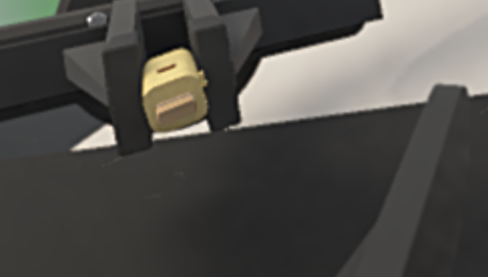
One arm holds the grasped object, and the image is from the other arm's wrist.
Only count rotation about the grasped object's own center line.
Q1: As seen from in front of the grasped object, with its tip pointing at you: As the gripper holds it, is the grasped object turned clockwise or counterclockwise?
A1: Counterclockwise
